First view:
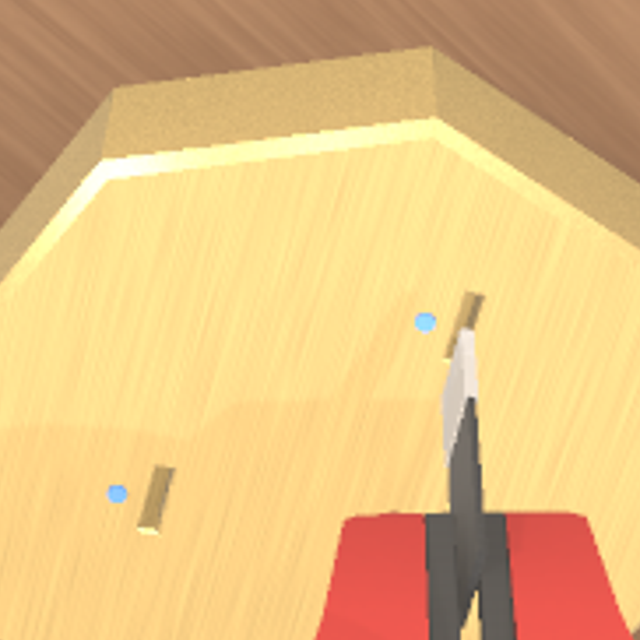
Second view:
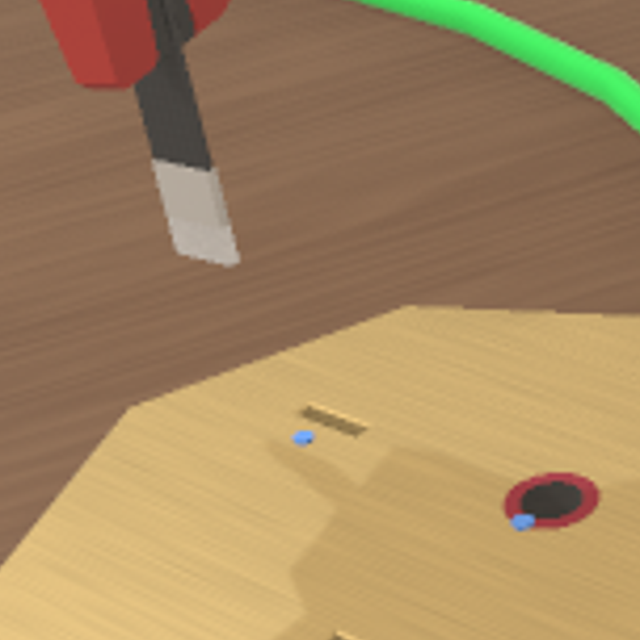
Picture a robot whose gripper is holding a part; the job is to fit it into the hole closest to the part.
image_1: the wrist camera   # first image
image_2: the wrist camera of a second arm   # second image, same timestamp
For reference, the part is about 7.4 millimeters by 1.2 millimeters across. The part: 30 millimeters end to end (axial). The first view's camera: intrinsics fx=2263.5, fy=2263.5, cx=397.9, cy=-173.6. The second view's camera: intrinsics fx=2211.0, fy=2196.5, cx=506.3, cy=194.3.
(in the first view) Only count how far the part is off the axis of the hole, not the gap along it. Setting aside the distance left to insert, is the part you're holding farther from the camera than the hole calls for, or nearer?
Nearer

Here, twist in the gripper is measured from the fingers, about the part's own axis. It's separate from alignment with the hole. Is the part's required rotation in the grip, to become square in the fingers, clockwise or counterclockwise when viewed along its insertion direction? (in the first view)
Counterclockwise

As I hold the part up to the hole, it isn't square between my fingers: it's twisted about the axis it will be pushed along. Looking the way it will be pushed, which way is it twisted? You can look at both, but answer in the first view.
Clockwise

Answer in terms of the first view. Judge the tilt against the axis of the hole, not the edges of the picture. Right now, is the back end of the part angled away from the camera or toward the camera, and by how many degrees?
Toward the camera, 2.3 degrees

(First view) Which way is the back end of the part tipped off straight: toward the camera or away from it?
The back end is tipped toward the camera.

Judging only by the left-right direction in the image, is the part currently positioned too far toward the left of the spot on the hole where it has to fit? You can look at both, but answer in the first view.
Yes

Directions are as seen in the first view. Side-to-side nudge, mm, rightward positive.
1 mm
